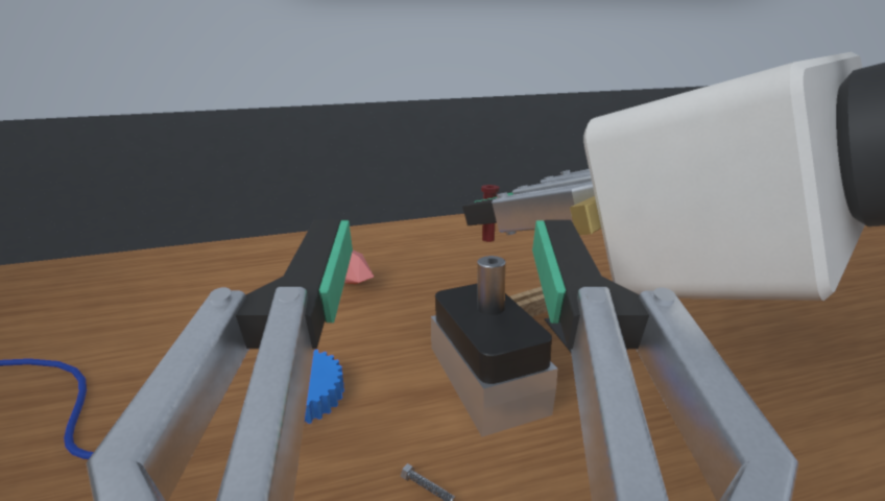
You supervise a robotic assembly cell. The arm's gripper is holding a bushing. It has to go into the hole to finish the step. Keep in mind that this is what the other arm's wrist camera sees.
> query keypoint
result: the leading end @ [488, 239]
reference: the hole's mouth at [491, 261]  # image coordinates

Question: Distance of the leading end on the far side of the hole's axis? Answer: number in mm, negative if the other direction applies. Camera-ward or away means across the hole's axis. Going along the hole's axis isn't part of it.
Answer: 0.2
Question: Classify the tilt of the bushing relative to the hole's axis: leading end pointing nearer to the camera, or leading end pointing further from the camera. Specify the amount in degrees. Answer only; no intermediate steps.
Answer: 2° nearer
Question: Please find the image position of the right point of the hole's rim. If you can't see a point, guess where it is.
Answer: [498, 261]
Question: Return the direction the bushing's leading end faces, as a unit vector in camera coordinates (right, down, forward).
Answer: [0.00, 0.94, 0.35]
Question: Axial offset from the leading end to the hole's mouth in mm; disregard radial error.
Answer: 11.9 mm
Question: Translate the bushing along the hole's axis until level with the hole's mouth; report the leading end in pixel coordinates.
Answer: [488, 260]
